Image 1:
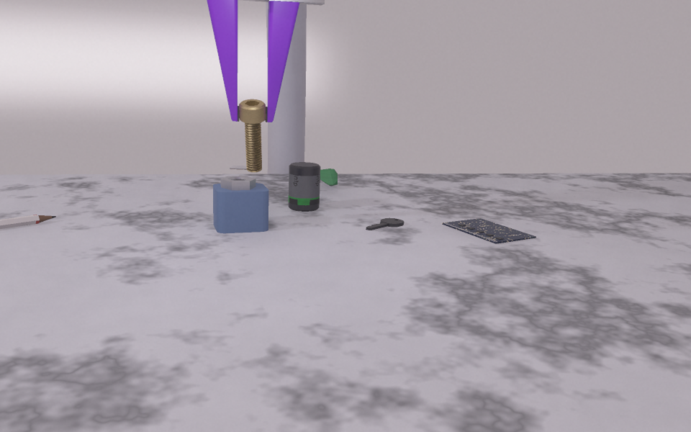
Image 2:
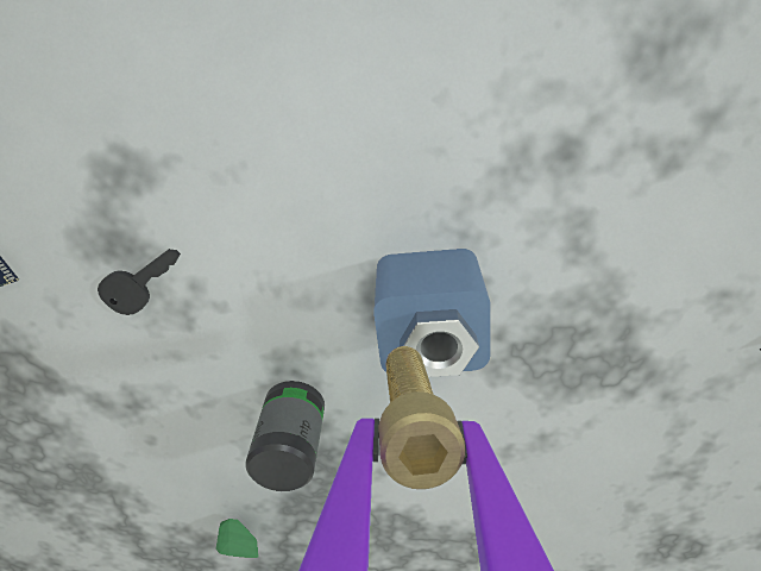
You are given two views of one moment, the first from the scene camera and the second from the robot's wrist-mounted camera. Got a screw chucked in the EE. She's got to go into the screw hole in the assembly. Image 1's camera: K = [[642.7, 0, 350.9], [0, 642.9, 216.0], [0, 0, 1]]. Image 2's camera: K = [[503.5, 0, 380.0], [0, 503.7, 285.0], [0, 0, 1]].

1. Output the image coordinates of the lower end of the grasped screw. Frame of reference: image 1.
(254, 169)
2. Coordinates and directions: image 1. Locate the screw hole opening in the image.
(238, 178)
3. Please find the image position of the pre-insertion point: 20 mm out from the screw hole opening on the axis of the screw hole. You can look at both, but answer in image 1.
(238, 158)
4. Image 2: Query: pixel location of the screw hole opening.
(439, 350)
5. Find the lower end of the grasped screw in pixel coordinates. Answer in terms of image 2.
(404, 363)
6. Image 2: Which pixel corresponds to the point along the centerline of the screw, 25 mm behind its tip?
(409, 388)
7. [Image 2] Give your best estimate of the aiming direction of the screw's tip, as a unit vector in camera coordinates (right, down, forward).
[-0.03, -0.23, 0.97]
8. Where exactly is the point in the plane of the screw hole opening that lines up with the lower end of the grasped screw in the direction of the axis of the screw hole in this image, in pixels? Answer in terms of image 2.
(403, 349)
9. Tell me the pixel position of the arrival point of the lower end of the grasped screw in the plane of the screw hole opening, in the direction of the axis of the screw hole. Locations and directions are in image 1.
(254, 178)
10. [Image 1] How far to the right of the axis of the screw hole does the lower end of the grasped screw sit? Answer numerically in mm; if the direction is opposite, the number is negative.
+15
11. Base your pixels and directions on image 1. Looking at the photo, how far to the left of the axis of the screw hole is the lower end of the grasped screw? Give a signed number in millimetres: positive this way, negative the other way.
-15
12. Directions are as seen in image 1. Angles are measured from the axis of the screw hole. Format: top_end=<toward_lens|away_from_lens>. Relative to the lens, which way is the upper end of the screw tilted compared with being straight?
top_end=toward_lens
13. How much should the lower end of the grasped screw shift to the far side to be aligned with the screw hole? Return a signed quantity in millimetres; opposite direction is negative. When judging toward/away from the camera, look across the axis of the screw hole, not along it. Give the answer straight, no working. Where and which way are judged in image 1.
-1
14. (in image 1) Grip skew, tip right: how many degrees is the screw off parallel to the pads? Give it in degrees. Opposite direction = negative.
+3
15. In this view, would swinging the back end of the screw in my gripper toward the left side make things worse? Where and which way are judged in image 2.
No
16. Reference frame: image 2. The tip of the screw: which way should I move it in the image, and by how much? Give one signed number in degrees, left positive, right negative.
-5°
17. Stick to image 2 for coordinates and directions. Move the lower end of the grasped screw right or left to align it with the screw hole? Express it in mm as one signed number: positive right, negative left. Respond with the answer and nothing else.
+15
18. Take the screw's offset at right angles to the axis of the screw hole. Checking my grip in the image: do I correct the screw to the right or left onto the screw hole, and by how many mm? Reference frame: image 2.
Right, 15 mm
